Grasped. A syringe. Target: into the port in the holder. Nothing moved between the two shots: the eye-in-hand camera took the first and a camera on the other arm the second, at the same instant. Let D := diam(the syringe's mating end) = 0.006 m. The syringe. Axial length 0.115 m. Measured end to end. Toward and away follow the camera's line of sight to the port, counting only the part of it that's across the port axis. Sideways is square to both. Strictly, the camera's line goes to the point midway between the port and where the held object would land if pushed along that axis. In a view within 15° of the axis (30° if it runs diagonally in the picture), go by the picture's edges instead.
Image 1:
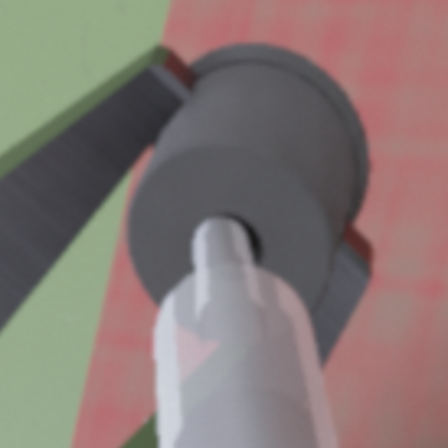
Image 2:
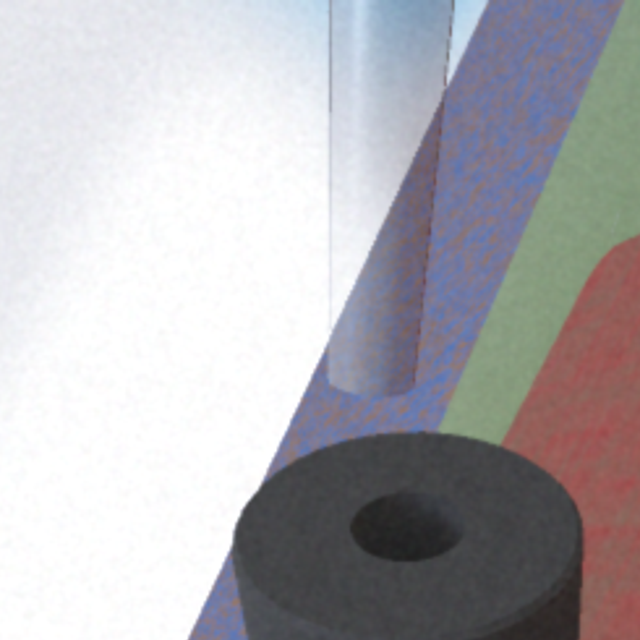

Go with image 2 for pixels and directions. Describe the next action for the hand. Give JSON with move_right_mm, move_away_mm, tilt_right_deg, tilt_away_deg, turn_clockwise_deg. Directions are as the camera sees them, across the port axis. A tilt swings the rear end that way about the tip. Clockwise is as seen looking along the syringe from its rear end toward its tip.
{"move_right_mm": 1.4, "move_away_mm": -3.3, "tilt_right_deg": -8, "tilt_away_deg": -10, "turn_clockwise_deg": 0}
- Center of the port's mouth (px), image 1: (229, 248)
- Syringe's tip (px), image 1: (221, 243)
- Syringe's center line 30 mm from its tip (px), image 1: (239, 376)
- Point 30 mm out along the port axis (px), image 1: (174, 396)
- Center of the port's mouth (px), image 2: (408, 525)
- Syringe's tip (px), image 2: (371, 380)
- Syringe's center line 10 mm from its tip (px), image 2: (381, 187)
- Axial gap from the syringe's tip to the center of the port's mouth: 7 mm
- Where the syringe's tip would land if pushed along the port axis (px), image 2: (380, 493)
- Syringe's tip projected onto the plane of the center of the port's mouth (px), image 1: (233, 211)
